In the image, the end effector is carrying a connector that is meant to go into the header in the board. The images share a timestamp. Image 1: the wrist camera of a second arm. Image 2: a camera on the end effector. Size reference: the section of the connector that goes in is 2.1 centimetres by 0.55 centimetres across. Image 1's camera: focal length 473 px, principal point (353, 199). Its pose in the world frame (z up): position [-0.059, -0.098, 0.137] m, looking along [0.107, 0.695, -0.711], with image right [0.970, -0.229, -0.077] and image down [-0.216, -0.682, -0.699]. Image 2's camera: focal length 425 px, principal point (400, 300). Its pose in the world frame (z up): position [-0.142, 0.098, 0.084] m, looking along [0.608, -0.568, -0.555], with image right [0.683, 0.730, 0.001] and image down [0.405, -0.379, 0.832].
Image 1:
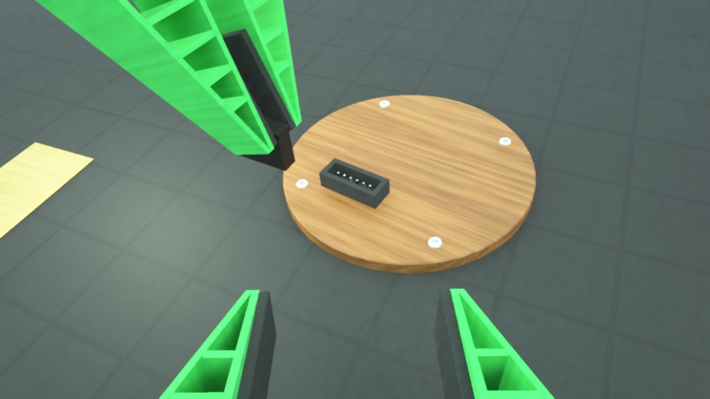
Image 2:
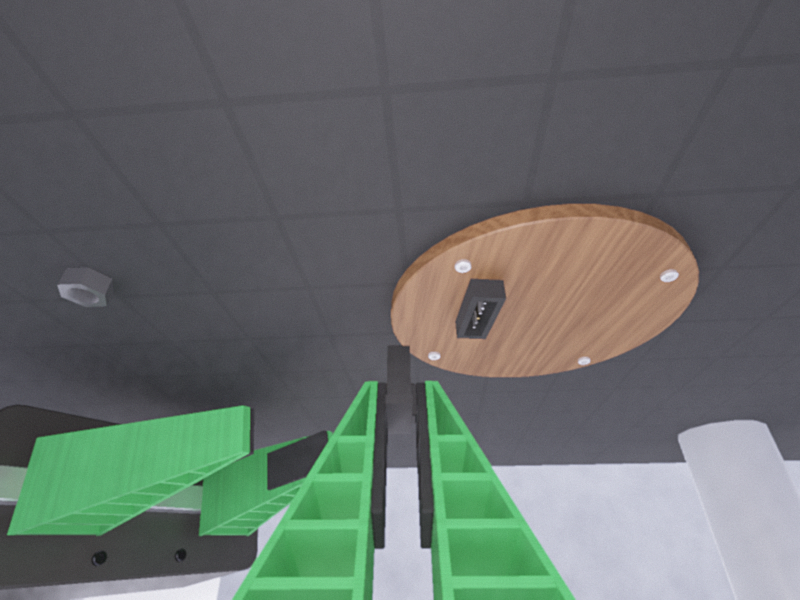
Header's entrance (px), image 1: (353, 176)
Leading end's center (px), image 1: (265, 158)
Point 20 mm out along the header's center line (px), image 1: (349, 135)
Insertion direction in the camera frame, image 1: [0.08, 0.70, 0.71]
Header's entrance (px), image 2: (479, 319)
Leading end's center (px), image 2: (399, 363)
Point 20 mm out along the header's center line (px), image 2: (486, 376)
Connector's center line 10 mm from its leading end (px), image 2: (399, 400)
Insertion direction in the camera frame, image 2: [0.00, -0.83, 0.55]
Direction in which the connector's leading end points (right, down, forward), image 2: [0.00, -0.83, 0.56]
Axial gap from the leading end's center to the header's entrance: 24 mm
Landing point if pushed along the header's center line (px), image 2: (399, 290)
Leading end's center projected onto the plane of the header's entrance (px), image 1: (278, 206)

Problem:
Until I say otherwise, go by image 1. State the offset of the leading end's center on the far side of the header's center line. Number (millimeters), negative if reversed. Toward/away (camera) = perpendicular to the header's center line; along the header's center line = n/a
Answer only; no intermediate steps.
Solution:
-9

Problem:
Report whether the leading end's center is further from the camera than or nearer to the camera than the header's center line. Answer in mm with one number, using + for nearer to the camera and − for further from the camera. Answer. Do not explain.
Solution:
9

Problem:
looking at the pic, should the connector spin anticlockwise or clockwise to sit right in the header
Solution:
clockwise

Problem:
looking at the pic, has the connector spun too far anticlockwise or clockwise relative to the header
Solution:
anticlockwise
